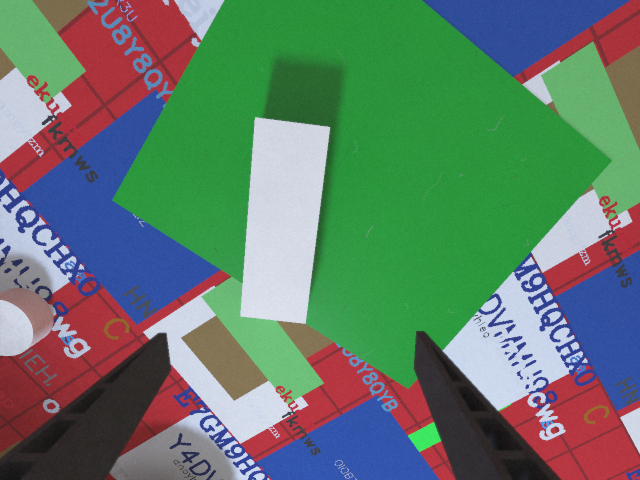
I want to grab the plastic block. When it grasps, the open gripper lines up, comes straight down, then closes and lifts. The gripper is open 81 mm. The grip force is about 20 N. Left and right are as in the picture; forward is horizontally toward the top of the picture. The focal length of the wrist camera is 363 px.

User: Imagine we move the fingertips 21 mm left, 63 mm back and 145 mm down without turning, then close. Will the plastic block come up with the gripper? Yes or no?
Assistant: No
